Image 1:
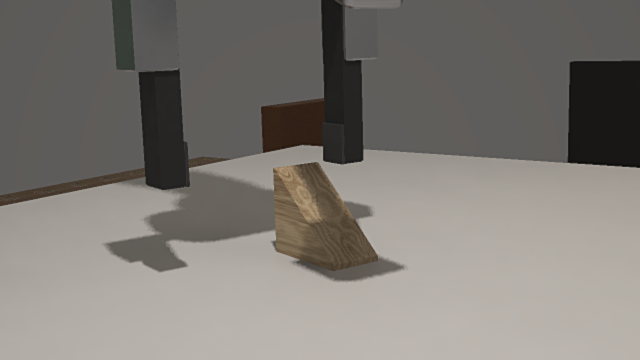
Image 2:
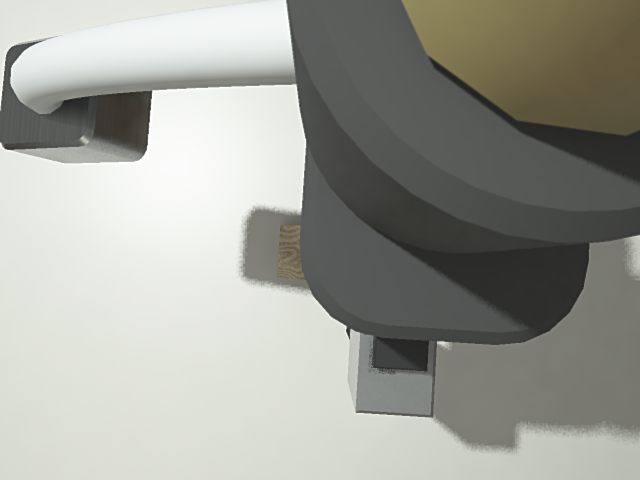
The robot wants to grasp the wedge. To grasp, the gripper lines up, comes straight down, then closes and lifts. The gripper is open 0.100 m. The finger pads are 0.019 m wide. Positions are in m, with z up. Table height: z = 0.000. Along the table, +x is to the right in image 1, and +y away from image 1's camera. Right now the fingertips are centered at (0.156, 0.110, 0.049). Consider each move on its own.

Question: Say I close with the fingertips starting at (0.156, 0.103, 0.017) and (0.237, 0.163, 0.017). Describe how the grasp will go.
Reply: It's held firmly, and lifts cleanly.

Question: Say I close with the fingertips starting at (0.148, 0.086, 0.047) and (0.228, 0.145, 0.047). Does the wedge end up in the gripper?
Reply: No.

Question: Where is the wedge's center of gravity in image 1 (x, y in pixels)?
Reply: (316, 224)

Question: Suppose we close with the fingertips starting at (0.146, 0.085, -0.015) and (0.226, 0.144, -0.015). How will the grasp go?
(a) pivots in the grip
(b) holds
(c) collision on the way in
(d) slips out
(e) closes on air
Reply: c

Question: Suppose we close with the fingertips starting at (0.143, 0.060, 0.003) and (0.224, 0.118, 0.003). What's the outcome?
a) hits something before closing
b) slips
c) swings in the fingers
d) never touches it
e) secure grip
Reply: e

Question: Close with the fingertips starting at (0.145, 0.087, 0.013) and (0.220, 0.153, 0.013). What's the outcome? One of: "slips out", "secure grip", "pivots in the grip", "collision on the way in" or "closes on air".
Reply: secure grip

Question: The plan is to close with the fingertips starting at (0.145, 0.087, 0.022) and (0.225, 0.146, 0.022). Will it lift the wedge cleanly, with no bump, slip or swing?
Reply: Yes

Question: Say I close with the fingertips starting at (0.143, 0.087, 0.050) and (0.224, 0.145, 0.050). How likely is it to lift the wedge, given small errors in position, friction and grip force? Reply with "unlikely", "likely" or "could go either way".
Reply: unlikely
